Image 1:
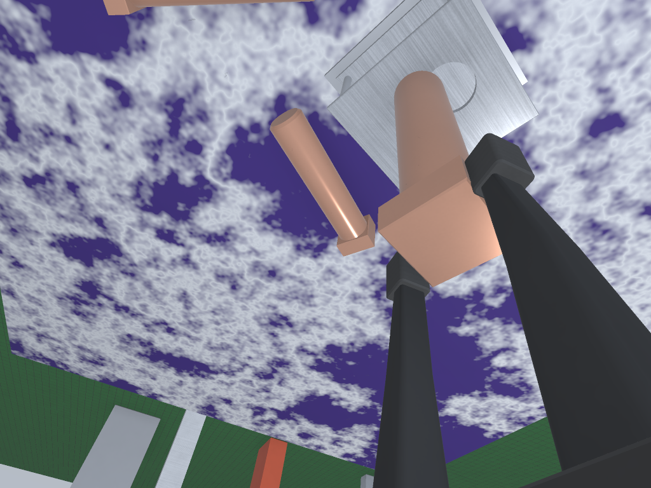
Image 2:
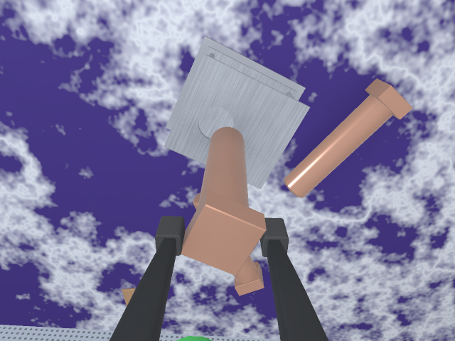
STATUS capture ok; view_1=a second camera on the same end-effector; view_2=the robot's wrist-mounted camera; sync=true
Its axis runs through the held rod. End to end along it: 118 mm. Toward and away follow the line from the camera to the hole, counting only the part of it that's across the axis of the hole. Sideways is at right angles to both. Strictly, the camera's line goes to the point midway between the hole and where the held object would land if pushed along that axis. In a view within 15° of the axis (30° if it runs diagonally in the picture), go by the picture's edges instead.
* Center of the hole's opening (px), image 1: (449, 89)
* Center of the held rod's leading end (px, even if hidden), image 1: (418, 95)
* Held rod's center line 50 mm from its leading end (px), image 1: (427, 136)
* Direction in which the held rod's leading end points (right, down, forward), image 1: [0.11, -0.64, 0.76]
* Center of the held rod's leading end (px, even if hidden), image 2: (227, 142)
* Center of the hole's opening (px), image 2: (215, 124)
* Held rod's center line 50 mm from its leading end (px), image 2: (225, 172)
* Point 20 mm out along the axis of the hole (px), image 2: (215, 133)
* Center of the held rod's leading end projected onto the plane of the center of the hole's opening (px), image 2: (227, 141)
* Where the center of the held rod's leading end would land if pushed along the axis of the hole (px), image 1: (418, 93)

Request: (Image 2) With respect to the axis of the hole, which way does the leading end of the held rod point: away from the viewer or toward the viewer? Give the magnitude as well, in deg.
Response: 0 deg

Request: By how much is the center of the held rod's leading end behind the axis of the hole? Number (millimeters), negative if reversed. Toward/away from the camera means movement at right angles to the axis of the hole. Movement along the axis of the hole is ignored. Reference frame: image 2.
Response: 13

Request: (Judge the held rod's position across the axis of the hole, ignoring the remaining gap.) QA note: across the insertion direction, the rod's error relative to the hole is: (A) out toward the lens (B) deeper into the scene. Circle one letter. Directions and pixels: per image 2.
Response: B

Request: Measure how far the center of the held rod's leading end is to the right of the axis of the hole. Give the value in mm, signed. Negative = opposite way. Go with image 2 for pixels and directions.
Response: 9

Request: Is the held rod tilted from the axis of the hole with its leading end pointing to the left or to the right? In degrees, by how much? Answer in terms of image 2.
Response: Right, 1 deg
